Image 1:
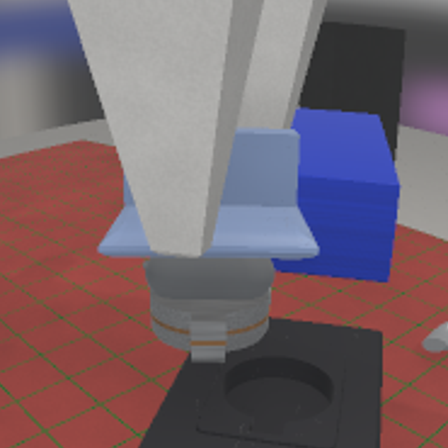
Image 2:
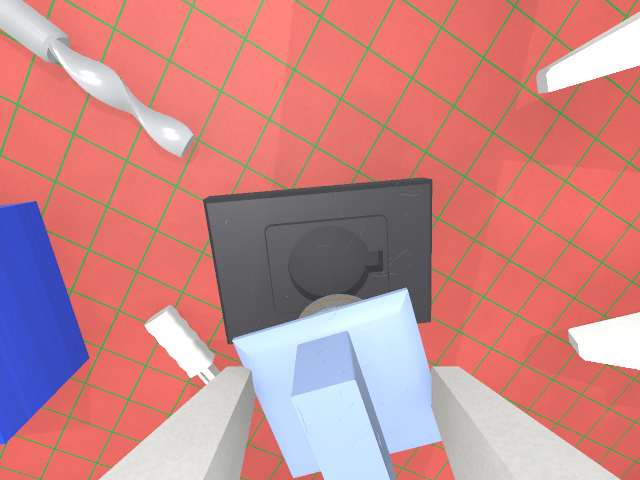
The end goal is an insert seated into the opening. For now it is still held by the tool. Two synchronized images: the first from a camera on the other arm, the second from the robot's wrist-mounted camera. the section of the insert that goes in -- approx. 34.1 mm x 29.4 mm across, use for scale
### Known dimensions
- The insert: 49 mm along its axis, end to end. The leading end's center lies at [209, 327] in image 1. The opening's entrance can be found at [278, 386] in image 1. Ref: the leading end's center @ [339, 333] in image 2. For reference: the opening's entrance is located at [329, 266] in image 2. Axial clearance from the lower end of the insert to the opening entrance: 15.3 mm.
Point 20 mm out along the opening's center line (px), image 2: [336, 288]
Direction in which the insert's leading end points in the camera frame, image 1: [-0.01, 0.87, 0.49]
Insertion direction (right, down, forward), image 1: [0.00, 0.83, 0.55]
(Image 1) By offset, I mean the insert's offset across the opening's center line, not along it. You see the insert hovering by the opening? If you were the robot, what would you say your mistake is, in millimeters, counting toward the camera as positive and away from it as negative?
-3 mm
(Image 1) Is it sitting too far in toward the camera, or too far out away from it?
Too far out away from it
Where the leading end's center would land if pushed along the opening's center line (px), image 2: [333, 311]
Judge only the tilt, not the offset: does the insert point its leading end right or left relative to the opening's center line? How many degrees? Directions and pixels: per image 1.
Left, 1 deg
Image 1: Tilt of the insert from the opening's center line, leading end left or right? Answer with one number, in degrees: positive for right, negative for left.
-1
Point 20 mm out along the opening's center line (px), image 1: [282, 318]
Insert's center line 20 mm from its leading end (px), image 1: [210, 251]
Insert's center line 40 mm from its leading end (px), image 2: [349, 431]
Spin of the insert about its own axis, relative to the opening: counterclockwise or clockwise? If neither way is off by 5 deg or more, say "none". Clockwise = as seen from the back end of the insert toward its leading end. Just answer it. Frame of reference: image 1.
Counterclockwise
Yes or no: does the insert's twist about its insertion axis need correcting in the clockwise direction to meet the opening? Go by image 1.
Yes
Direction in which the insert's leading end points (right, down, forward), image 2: [0.00, -0.27, 0.96]
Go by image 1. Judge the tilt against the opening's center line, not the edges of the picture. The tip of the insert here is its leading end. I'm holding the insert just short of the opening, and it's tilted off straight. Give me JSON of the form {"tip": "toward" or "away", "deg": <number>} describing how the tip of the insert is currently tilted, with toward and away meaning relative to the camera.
{"tip": "toward", "deg": 4}
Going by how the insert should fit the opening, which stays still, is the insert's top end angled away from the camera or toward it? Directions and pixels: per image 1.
The top end is angled 4 degrees away from the camera.
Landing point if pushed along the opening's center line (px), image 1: [210, 378]
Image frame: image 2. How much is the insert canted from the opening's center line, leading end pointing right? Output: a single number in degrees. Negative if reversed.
4
